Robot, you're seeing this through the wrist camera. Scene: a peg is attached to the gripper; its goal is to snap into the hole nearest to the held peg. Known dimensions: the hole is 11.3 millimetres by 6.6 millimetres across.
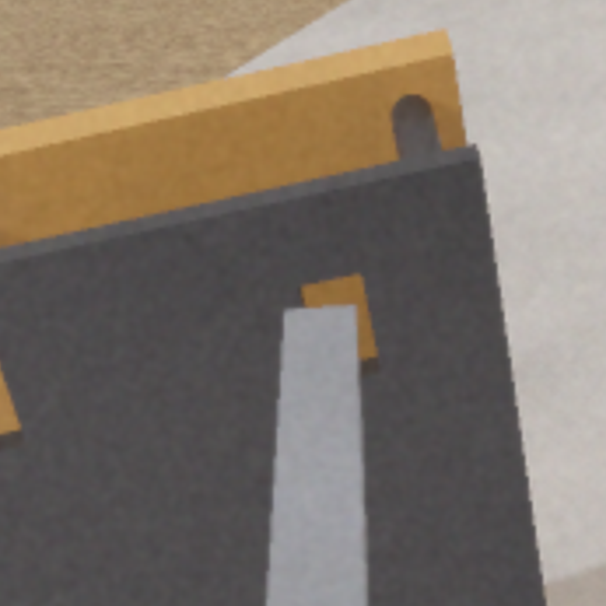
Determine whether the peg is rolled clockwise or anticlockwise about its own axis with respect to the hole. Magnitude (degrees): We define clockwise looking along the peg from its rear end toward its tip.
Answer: 8° clockwise

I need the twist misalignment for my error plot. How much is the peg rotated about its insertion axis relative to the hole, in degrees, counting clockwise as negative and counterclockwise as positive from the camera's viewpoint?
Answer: -8°

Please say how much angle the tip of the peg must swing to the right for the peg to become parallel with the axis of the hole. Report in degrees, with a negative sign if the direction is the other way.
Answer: -1

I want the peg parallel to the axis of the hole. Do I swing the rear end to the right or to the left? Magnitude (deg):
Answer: 1° right

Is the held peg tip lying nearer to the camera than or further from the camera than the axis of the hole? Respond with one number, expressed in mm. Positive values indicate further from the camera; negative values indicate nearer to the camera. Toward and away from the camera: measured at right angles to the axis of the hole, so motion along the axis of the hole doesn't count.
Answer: -10.8

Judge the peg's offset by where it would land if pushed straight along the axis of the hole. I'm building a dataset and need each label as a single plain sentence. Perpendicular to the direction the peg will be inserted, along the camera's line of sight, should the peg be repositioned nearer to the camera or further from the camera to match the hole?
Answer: It should be repositioned further from the camera.

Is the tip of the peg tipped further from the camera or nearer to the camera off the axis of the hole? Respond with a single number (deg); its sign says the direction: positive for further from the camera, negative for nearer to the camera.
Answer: 2

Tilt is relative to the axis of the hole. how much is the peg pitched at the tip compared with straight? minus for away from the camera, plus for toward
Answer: -2°
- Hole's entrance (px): [340, 331]
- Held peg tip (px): [324, 367]
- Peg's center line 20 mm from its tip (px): [323, 473]
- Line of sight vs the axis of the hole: 24°
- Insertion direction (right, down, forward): [-0.01, -0.61, 0.79]
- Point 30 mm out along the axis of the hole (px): [350, 467]
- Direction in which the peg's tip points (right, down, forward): [0.02, -0.58, 0.81]
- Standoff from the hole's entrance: 32.0 mm
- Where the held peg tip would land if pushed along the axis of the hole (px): [316, 231]
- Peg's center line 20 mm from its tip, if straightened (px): [330, 479]
